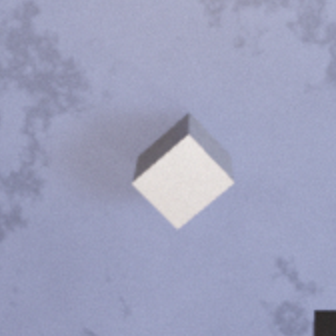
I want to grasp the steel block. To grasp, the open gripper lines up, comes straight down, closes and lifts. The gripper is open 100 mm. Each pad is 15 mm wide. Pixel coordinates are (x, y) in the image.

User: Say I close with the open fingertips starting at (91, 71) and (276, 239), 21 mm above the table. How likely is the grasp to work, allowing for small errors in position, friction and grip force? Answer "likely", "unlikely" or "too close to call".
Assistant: likely
